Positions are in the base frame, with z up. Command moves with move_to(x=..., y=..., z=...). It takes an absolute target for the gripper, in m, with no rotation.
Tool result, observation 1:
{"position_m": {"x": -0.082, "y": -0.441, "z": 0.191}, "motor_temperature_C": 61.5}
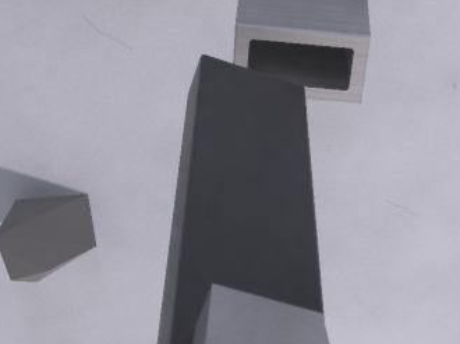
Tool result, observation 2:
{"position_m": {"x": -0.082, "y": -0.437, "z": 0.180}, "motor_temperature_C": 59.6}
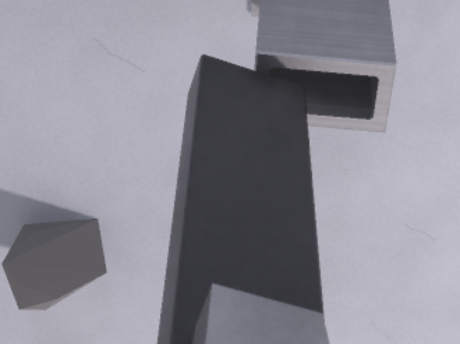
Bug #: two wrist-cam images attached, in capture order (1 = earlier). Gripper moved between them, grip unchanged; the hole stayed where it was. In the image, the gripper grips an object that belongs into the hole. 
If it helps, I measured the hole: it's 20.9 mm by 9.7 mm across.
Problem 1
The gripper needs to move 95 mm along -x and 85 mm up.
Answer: move_to(x=-0.177, y=-0.437, z=0.265)
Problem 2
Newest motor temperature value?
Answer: 59.6 C
